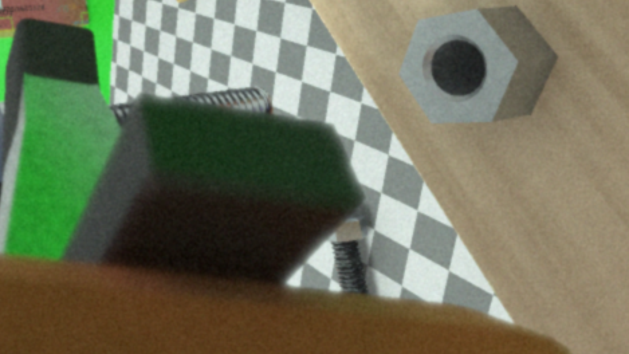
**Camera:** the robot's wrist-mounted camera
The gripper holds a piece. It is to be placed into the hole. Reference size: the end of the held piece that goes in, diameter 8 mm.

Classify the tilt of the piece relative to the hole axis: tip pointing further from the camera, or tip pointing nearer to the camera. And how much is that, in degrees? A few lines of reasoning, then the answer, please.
If it were straight, the piece would be seen about 50° from end-on
It's seen about 49° from end-on
Its rear end leans 50 - 49 = 1° nearer to the camera, so its tip points further from the camera
Answer: further, 1°
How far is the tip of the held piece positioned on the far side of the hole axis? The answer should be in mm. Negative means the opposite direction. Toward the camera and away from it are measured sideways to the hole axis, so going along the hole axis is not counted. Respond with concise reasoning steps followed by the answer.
Tip at (258,108), hole at (453,68)
Gap along the axis ≈ 28.1 mm
Pushed straight in, it lands at (375,91)
Its miss has a component of 80.2 px further from the camera
Scale that way ≈ 4.96 px/mm
Offset = 80.2 / 4.96 = 16.2 mm
Answer: 16.2
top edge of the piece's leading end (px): (255,86)
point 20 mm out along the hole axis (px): (366,79)
